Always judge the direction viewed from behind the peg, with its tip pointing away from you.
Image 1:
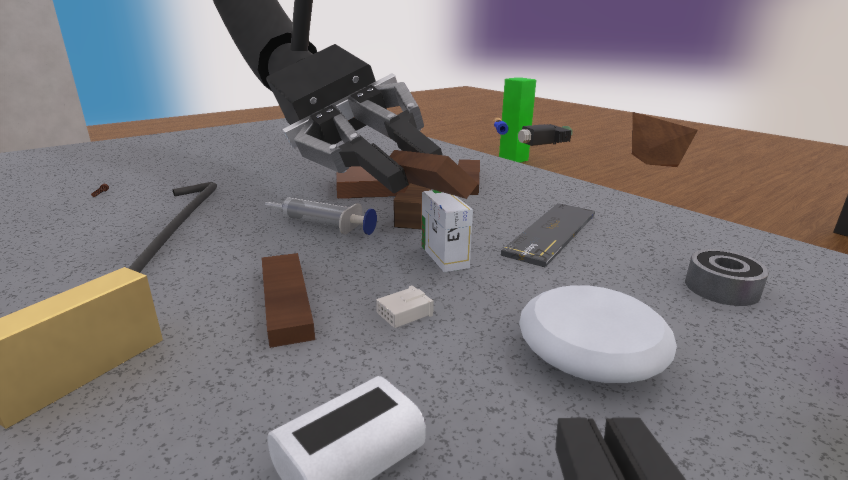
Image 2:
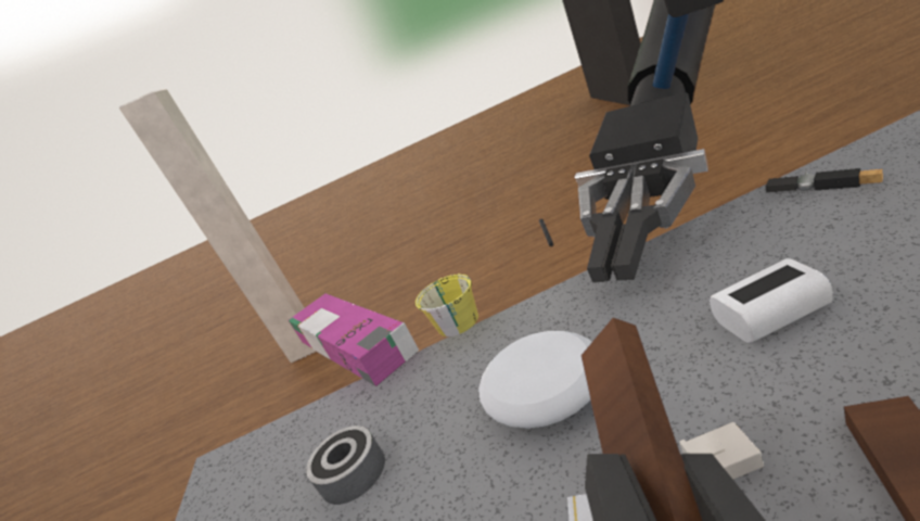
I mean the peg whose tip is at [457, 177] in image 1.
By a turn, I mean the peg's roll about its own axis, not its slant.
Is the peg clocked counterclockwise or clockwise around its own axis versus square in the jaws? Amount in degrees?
clockwise, 24 deg

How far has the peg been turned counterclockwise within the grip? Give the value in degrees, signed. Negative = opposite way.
-24
